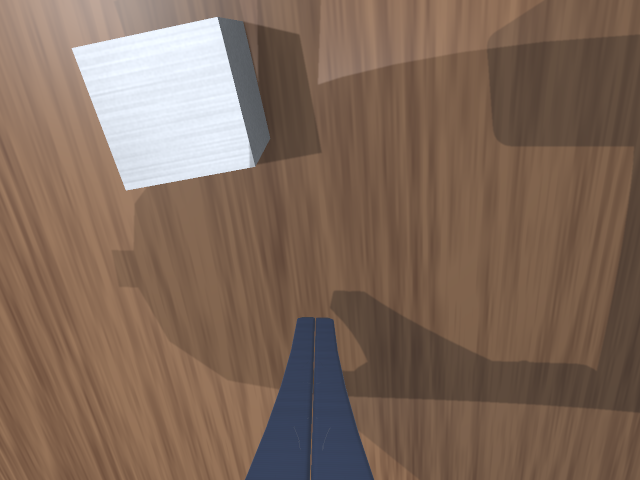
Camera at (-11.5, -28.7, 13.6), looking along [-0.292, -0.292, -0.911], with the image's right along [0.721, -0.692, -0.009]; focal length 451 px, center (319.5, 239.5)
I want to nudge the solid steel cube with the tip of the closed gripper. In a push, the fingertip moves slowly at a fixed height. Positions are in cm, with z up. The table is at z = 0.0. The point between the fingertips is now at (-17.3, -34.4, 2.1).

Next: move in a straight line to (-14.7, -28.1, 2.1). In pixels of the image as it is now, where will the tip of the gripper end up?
(213, 113)

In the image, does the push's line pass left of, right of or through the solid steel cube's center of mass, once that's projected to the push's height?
Right of it

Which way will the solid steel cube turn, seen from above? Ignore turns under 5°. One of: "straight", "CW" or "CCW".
CCW
